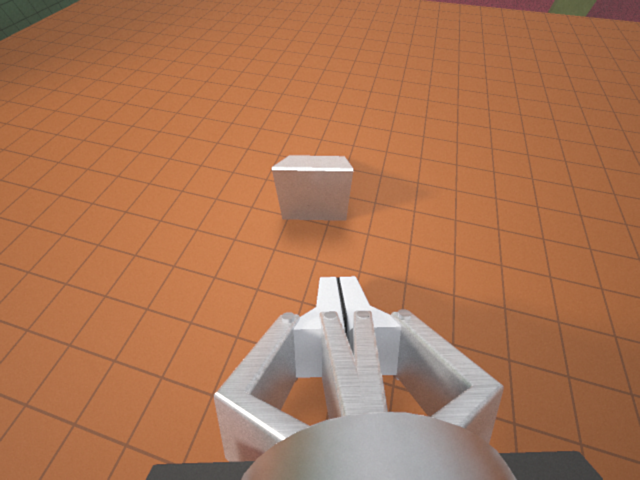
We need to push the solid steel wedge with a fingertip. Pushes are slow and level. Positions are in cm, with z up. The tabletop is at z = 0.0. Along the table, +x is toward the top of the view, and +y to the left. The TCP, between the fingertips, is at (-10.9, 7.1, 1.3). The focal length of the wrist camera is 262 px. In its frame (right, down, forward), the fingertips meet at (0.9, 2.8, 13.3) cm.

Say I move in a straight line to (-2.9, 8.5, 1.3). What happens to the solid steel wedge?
It slides along with almost no turn.
